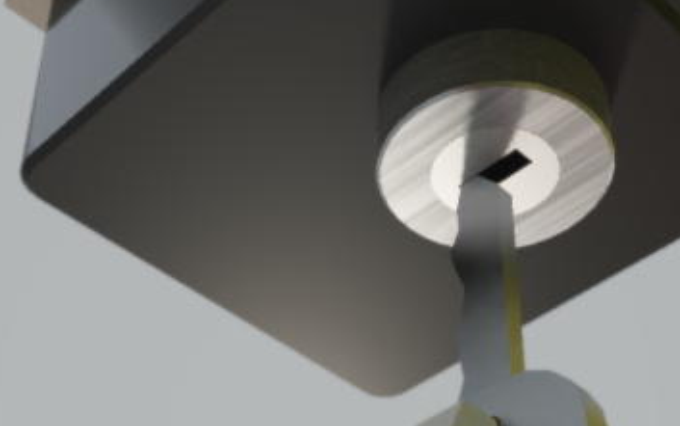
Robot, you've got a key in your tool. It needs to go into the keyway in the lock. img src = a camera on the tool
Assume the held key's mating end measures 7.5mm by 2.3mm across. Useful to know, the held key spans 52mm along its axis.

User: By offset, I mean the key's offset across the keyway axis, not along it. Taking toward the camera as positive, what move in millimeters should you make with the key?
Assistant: 1 mm
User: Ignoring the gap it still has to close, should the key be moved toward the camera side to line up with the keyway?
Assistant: Yes
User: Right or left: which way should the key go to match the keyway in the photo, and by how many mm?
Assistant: Right, 2 mm
